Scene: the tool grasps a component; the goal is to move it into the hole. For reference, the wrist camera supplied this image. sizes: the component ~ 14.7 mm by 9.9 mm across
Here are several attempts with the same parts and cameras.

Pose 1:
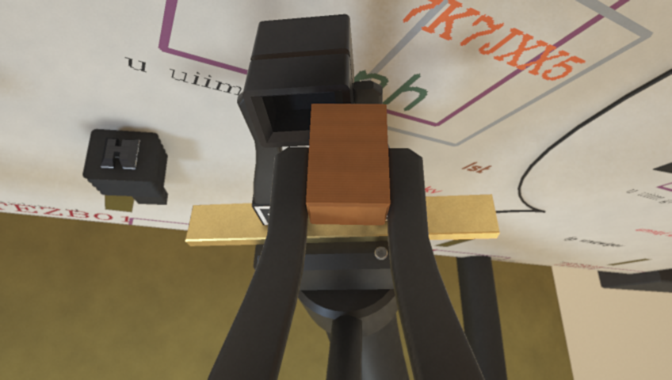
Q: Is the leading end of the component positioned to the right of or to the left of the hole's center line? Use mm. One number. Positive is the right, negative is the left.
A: 10.0

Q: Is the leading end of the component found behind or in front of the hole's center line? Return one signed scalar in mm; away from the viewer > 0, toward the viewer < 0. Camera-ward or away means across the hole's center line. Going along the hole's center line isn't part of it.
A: -4.3

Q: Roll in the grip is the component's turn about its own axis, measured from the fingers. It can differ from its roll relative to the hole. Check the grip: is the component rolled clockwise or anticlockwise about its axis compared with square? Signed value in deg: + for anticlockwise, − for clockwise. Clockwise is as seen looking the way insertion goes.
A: 0

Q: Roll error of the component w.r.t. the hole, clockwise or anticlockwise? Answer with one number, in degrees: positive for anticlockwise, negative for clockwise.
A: -5

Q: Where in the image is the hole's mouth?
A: (301, 118)

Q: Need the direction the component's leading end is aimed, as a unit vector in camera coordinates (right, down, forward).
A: [0.03, -0.91, 0.41]

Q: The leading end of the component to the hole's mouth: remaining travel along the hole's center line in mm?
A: 3.0 mm

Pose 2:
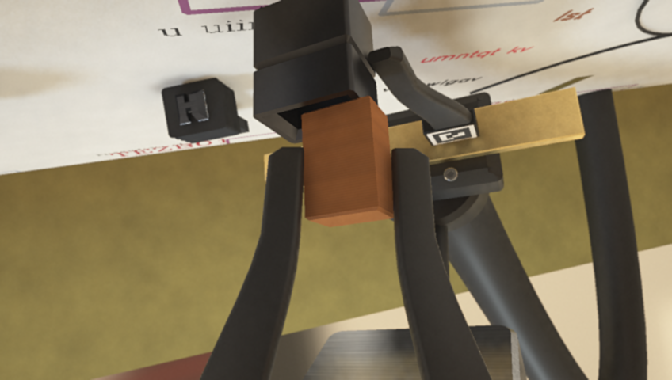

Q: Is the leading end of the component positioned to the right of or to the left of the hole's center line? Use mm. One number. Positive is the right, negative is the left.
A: 5.5

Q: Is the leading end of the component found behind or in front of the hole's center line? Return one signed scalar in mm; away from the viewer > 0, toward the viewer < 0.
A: -2.9

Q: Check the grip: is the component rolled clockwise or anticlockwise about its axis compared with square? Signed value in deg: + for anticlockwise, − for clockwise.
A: 25

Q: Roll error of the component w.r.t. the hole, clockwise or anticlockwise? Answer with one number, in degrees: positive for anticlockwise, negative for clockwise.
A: 3

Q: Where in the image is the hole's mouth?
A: (318, 120)

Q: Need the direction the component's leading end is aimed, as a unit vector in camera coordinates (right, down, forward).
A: [-0.05, -0.97, 0.26]

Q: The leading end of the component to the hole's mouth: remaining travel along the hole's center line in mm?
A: 0.2 mm

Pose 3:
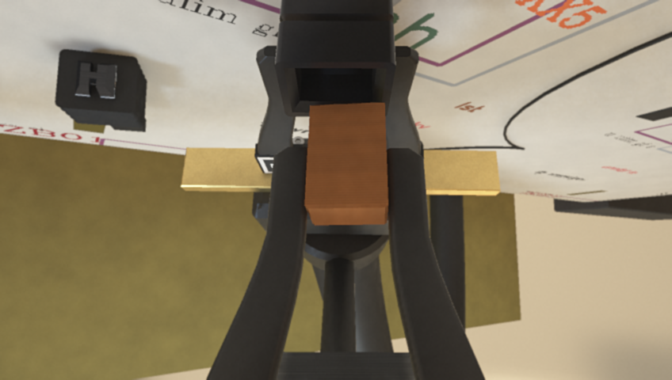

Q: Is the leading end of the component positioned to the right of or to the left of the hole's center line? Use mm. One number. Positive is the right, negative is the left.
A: 2.8

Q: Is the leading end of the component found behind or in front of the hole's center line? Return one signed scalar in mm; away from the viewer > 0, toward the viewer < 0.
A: 4.1

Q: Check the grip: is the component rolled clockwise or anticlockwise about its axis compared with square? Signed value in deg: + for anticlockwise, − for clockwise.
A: 5

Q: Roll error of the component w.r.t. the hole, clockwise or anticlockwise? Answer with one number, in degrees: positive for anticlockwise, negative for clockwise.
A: 5

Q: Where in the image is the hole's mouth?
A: (335, 92)

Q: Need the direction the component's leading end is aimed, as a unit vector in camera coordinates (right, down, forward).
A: [0.02, -0.92, 0.39]

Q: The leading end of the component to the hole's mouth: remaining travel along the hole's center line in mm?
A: 3.0 mm

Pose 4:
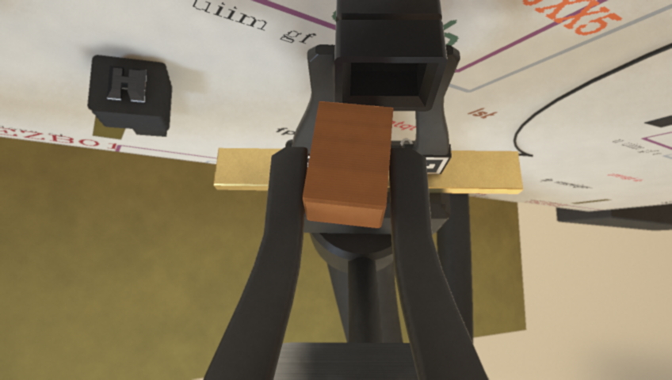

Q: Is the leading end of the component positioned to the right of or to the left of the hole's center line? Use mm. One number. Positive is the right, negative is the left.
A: -6.7

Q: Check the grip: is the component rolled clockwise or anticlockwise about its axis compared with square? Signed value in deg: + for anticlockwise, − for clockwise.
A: 0

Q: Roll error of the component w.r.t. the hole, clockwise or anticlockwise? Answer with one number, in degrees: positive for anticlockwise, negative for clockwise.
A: 0

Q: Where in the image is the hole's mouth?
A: (386, 86)

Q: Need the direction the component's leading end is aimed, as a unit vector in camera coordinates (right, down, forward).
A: [0.12, -0.90, 0.42]

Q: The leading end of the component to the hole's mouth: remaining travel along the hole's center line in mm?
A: 8.1 mm
